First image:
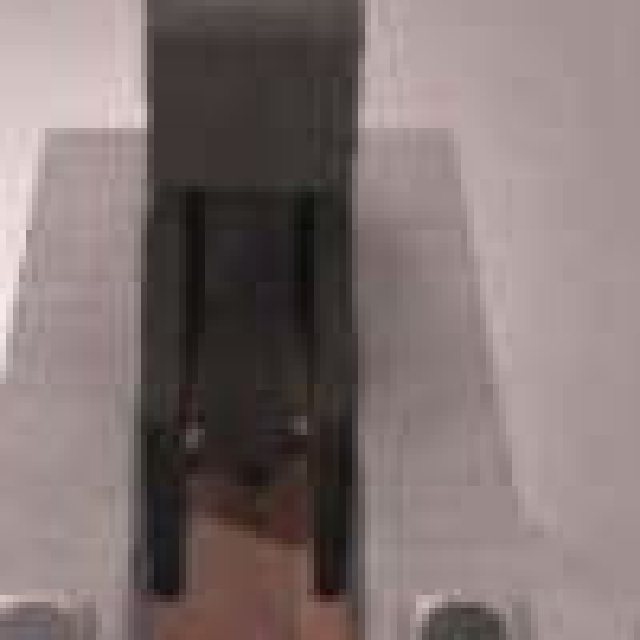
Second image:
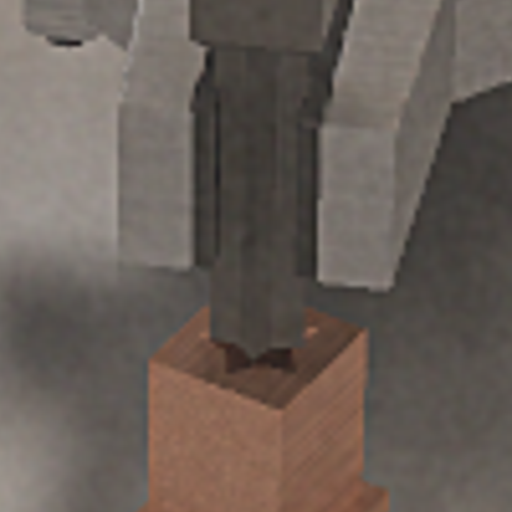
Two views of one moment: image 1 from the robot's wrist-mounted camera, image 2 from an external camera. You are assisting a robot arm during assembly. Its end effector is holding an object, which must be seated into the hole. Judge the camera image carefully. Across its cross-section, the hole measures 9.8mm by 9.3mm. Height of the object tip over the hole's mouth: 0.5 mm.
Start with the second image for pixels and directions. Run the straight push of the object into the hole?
No. Tilt the object's back end 6 degrees toward the camera, pivoting on its tip. Turn it 23 degrees clockwise, as seen from its back end. Then push it straight in.
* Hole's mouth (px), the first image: (246, 440)
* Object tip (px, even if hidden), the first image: (244, 436)
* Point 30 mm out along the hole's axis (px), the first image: (246, 132)
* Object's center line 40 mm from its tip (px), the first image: (252, 56)
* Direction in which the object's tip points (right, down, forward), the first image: [-0.01, 0.76, 0.65]
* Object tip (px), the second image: (259, 339)
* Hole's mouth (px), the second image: (257, 344)
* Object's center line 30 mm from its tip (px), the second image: (264, 63)
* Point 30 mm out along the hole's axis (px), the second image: (261, 87)
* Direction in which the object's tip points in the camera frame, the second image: [-0.05, 0.82, 0.57]
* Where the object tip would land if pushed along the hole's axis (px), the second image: (259, 343)
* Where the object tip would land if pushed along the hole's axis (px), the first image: (244, 441)
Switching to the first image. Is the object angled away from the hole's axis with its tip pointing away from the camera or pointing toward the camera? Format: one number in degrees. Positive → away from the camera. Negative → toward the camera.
6
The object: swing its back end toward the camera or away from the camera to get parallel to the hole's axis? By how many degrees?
Away, 6 degrees
